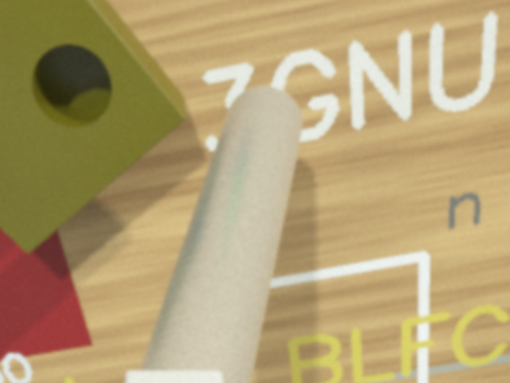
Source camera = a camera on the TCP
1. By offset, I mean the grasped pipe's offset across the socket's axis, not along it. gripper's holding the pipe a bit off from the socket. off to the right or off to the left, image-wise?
to the right
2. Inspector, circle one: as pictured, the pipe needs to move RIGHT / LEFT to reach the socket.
Left
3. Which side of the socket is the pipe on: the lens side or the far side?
the far side
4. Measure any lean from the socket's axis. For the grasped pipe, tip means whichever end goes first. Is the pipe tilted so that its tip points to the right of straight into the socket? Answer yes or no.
yes
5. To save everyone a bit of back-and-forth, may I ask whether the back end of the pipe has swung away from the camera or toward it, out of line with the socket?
Away
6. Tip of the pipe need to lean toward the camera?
No
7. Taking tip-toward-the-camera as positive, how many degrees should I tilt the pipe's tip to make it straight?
-12 degrees
